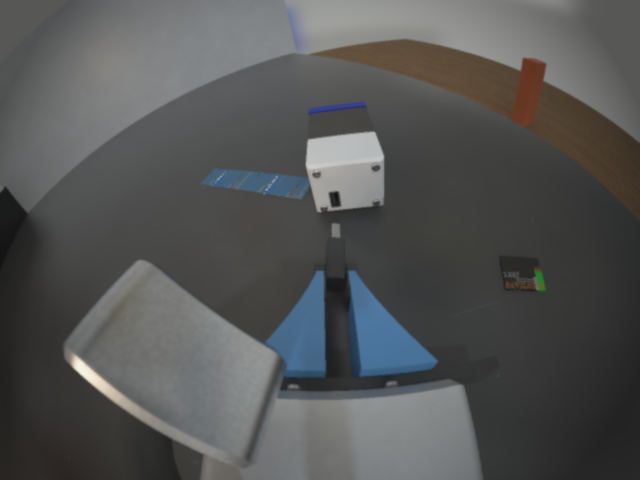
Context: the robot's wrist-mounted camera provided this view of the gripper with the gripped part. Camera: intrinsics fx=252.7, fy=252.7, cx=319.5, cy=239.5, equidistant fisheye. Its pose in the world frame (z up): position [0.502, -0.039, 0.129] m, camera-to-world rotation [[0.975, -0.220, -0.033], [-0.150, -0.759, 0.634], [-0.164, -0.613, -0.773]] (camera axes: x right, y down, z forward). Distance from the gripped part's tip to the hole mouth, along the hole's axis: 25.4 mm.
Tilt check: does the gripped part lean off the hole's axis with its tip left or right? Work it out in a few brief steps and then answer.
Tip at [335, 230]
30 mm back along its center line: [335, 274]
If it were straight, that would be at [337, 273]
The difference has a component of 2.5 px left
At about 1.91 px/mm, that's 2.5 / 1.91 = 1.3 mm
Its tail end leans asin(1.3 / 30) = 2° that way, so its tip points right
Final answer: right
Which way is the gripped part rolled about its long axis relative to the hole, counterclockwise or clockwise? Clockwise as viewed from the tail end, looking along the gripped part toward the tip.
clockwise
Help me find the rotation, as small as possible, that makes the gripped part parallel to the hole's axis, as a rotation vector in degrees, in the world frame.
[-1, 0, 3]
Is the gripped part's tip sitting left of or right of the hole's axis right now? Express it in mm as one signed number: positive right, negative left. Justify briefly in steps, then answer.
Tip at [335, 230], hole at [335, 199]
Gap along the axis ≈ 25.4 mm
Pushed straight in, it lands at [333, 200]
Its miss has a component of 1.2 px left
Scale that way ≈ 1.52 px/mm
Offset = 1.2 / 1.52 = 0.8 mm
Final answer: -0.8
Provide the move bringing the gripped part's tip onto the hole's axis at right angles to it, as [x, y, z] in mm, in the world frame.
[0.9, -0.1, 1.1]
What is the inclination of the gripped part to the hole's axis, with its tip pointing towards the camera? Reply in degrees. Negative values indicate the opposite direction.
1
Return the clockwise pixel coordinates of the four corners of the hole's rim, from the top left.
[329, 192], [337, 192], [339, 205], [332, 206]
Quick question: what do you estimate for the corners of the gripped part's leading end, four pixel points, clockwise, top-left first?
[332, 223], [339, 223], [338, 236], [331, 236]
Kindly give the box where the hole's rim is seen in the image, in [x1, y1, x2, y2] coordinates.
[329, 192, 339, 206]
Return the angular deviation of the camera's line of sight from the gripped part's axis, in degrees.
51°
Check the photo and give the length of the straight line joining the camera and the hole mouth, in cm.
16.7 cm
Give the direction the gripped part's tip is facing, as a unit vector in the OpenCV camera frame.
[0.04, -0.80, 0.60]
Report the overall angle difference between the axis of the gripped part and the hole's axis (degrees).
3°
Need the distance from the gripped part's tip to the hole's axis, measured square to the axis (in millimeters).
1.4 mm
